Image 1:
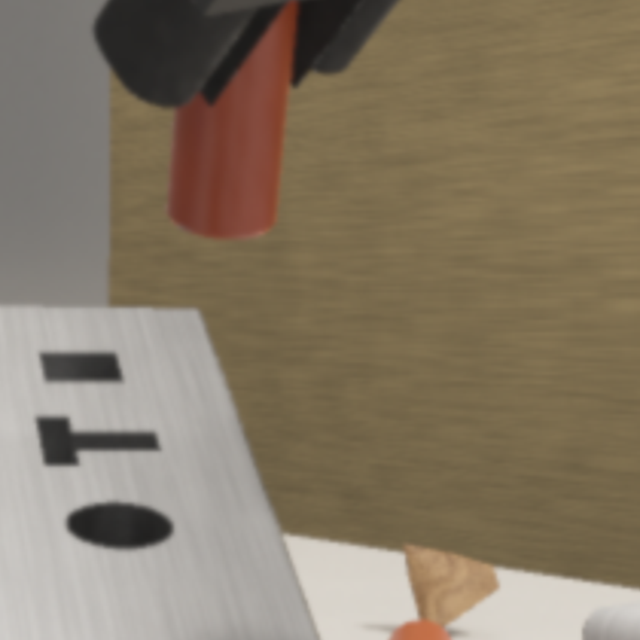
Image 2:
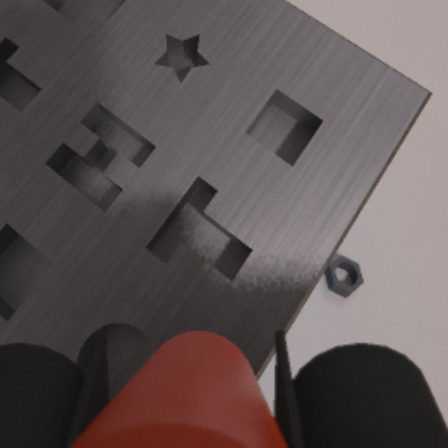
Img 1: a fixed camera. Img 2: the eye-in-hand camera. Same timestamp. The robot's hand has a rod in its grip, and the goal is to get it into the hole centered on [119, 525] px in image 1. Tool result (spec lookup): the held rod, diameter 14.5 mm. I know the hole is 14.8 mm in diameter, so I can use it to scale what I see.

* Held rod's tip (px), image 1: [220, 222]
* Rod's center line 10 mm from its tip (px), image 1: [227, 149]
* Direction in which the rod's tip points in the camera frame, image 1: [-0.08, 0.86, 0.50]
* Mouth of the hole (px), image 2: [115, 367]
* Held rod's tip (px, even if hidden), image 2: [198, 397]
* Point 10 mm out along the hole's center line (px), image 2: [106, 374]
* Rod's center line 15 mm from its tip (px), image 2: [194, 423]
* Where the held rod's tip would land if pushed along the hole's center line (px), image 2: [203, 363]
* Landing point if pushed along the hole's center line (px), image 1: [201, 493]

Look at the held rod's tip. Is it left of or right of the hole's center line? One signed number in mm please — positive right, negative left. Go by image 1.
11

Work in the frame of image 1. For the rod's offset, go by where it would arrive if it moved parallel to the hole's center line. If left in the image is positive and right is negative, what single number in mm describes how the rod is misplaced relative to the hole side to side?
-11 mm

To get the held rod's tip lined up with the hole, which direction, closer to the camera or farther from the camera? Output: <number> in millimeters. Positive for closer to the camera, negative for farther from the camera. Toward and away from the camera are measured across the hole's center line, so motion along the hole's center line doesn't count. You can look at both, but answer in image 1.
12

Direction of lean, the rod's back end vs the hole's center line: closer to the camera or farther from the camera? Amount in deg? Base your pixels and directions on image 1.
0.7 deg closer

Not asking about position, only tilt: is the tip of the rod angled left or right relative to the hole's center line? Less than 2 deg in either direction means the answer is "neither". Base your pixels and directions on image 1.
neither

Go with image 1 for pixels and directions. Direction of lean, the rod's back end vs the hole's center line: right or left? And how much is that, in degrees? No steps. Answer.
0.7 deg right

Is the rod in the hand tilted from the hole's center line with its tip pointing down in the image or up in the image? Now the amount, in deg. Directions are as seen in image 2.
0.9 deg up
